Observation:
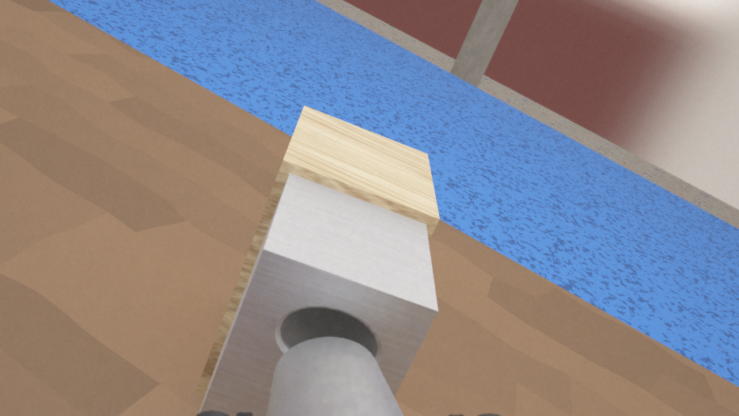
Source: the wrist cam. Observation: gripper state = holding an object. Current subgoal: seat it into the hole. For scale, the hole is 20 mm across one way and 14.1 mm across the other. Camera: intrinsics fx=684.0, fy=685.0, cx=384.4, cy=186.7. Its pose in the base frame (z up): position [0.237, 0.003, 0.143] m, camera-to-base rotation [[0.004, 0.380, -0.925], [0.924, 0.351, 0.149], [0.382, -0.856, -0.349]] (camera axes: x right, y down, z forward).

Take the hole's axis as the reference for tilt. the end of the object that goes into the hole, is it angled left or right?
left

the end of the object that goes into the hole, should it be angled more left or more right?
right
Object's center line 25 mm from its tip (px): (331, 410)
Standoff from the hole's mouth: 8.0 mm

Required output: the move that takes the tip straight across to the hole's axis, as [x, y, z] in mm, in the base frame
[0.0, -0.5, 1.1]

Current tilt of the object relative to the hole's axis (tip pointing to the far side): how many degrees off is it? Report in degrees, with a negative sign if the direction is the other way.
25

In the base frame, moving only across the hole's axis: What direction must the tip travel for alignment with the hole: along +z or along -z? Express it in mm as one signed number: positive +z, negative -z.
1.1
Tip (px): (326, 373)

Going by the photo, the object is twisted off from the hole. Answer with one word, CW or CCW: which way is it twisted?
CCW

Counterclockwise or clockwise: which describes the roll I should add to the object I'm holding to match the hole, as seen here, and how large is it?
Clockwise, 23°.

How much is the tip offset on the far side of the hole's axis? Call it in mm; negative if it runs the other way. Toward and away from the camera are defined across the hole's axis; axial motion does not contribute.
1.2
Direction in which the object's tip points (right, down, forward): [-0.12, 0.04, 0.99]

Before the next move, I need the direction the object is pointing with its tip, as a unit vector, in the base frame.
[-0.90, 0.05, -0.43]

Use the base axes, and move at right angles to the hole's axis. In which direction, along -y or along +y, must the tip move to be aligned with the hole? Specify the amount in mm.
-y, 0.5 mm
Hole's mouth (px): (328, 342)
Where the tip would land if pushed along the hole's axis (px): (329, 347)
